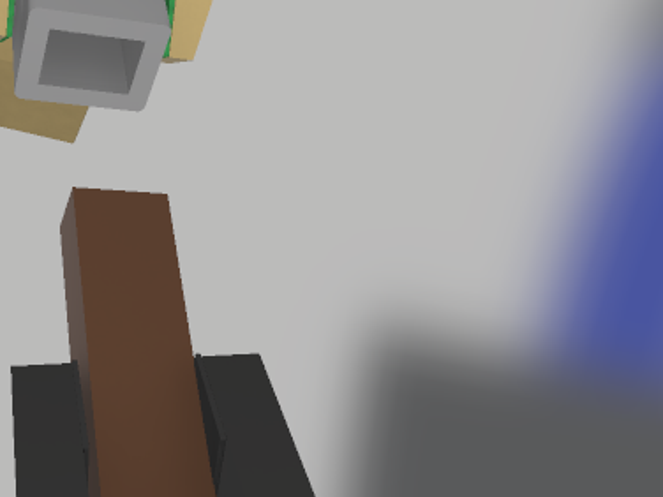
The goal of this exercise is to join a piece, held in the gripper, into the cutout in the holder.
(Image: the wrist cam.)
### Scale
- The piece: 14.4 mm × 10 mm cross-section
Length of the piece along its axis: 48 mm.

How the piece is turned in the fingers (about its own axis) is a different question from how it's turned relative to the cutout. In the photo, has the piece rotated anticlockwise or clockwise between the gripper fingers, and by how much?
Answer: It has rotated 9° clockwise between the fingers.
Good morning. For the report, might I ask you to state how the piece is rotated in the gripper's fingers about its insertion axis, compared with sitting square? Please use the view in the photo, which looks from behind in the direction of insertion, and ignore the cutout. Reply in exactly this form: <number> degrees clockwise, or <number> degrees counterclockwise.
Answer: 9 degrees clockwise
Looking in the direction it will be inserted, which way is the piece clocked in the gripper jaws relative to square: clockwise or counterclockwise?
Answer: Clockwise
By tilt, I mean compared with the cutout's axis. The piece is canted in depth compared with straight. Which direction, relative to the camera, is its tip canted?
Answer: Toward the camera
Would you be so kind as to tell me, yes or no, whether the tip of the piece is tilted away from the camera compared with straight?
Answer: No
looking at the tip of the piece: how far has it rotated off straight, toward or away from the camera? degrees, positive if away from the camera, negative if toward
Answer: -4°
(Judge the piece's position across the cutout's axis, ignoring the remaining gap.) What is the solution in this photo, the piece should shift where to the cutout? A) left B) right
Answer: A
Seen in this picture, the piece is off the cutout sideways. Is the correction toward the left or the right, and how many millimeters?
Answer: Toward the left, 0.8 mm
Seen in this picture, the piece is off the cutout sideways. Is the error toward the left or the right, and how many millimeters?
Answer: Toward the right, 0.8 mm
